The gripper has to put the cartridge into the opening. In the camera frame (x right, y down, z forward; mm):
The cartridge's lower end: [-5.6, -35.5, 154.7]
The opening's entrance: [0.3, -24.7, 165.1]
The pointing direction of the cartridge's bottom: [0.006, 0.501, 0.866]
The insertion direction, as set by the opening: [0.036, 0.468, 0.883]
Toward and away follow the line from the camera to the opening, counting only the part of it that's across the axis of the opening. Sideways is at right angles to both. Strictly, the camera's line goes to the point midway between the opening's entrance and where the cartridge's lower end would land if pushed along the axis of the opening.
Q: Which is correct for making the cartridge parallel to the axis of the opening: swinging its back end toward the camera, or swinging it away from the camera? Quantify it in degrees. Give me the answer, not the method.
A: 2° toward

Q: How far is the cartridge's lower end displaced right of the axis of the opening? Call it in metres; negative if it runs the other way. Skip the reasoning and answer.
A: -0.0050

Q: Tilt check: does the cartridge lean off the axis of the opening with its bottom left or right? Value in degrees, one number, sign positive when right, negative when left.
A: -2

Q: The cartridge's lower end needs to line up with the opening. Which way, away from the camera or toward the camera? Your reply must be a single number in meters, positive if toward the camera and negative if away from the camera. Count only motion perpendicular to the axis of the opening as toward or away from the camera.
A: 0.0051
